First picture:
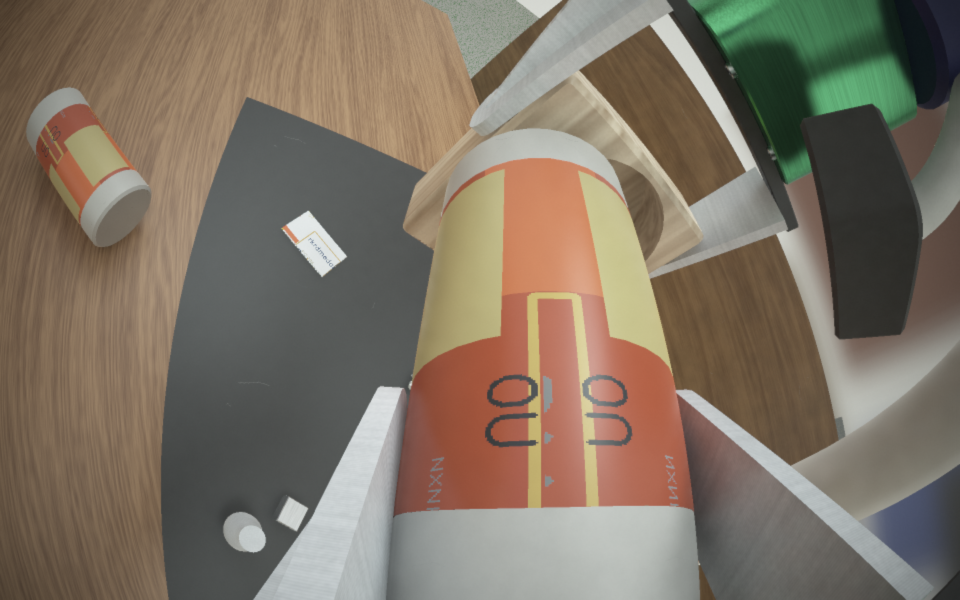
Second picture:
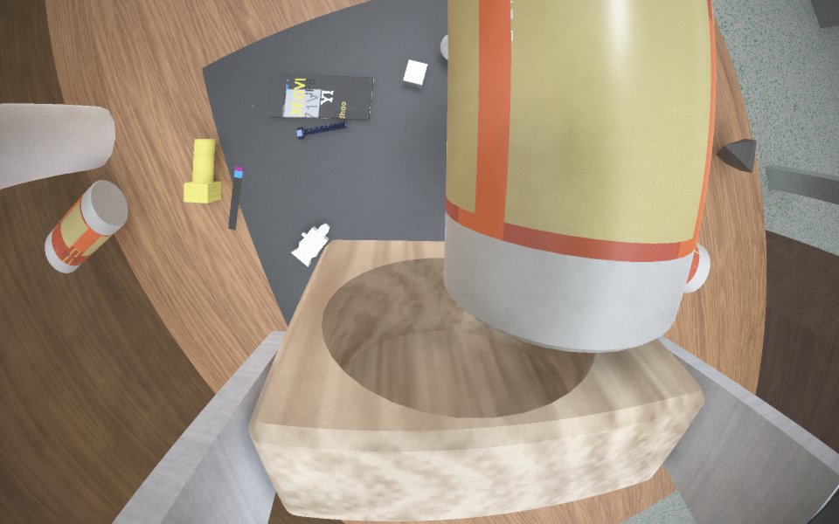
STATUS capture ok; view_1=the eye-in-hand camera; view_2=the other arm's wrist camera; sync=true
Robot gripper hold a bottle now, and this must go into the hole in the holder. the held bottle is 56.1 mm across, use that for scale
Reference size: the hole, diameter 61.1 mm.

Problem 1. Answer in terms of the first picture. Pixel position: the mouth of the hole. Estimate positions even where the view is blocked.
(582, 231)
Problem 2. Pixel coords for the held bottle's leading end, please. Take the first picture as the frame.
(533, 203)
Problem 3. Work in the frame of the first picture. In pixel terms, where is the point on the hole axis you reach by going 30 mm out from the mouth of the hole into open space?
(594, 293)
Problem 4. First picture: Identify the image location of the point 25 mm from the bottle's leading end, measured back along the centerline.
(537, 258)
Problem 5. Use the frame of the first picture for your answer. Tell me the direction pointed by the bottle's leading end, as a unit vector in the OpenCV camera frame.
[0.05, -0.78, 0.62]
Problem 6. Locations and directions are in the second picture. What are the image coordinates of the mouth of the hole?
(461, 313)
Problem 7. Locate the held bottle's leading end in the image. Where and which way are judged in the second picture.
(561, 288)
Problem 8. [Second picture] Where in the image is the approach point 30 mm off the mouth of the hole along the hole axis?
(475, 177)
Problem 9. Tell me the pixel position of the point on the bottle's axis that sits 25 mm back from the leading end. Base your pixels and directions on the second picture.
(575, 182)
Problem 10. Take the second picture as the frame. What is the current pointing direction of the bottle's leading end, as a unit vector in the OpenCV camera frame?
[-0.01, 0.93, 0.37]
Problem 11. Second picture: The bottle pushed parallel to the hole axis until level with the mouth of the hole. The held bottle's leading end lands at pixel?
(556, 306)
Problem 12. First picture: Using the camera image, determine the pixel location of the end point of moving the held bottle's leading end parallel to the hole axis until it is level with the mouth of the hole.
(532, 194)
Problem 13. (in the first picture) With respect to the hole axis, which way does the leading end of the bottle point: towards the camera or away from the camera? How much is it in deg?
3° towards
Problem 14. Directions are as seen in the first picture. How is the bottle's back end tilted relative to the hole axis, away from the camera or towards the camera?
Away
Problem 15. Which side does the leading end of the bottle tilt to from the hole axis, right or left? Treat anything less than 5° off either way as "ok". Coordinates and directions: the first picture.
ok
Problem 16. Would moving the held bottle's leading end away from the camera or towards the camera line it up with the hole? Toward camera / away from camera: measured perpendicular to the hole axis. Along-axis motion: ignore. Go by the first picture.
Away
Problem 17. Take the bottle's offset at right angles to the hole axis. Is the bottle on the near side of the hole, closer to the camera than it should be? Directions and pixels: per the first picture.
Yes
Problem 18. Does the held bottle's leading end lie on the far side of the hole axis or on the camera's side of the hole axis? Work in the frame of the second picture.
Far side
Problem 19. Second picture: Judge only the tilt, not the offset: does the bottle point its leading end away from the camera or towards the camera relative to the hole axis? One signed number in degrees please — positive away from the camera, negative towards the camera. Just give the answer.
-2
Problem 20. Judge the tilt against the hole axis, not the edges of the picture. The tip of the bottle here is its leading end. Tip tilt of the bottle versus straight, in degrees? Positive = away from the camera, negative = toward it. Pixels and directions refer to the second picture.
-2°
